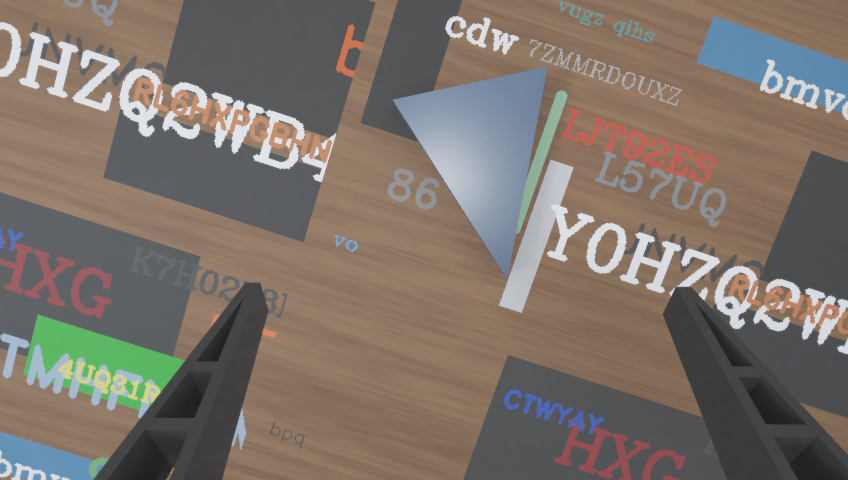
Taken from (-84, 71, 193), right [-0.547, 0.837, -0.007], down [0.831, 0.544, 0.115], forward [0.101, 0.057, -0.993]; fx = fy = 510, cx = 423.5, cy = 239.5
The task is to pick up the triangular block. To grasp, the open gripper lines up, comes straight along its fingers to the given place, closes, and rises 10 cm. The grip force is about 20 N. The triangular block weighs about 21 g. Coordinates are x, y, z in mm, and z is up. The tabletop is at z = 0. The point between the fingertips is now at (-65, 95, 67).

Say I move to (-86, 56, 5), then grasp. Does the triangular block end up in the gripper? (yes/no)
yes

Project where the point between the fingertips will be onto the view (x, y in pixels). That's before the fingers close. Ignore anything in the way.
(397, 154)
